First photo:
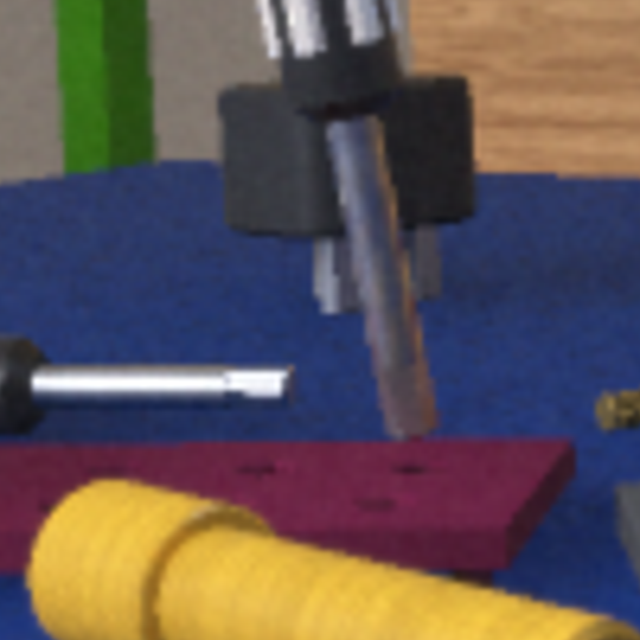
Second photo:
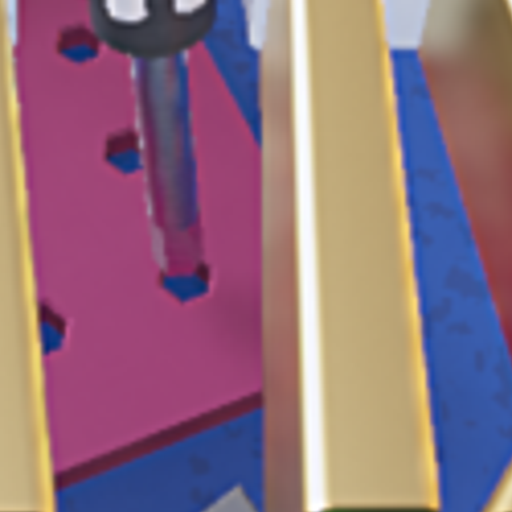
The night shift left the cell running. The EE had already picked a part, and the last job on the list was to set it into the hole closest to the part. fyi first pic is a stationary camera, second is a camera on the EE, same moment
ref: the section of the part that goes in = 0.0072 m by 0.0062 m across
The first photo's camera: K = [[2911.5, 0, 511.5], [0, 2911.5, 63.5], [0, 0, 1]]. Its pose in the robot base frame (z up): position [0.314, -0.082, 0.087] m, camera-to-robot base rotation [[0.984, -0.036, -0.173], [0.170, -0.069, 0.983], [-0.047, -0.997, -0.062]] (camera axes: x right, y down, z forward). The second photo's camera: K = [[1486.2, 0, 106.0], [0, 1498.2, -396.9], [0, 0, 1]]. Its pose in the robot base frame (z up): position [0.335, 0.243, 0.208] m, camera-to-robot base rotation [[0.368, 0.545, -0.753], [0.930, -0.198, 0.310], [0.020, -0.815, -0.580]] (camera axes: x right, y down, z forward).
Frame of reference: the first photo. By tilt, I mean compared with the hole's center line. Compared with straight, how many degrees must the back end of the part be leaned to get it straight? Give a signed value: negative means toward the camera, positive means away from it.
+2.1°
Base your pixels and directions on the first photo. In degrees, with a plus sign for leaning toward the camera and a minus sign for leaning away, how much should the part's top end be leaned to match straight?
-2.1°
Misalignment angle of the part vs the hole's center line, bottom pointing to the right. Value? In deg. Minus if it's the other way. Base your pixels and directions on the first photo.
8.4
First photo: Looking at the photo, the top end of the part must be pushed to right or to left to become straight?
right
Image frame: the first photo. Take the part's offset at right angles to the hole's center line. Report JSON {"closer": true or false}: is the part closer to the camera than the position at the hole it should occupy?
{"closer": true}
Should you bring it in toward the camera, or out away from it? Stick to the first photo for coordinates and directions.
Out away from it
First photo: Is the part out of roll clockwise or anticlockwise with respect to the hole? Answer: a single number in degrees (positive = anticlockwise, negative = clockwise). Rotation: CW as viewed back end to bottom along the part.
-20.1
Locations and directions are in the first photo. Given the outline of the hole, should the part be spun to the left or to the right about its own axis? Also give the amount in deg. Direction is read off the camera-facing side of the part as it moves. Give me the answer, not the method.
20.1 deg right
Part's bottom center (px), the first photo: (414, 433)
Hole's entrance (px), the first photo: (420, 466)
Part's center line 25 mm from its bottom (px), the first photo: (378, 254)
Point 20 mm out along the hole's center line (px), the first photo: (412, 320)
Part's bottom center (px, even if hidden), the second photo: (178, 257)
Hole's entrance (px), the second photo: (186, 274)
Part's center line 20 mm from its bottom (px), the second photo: (168, 159)
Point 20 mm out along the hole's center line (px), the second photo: (194, 191)
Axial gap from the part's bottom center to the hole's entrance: 4.8 mm
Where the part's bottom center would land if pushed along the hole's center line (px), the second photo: (177, 276)
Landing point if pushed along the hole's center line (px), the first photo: (416, 468)
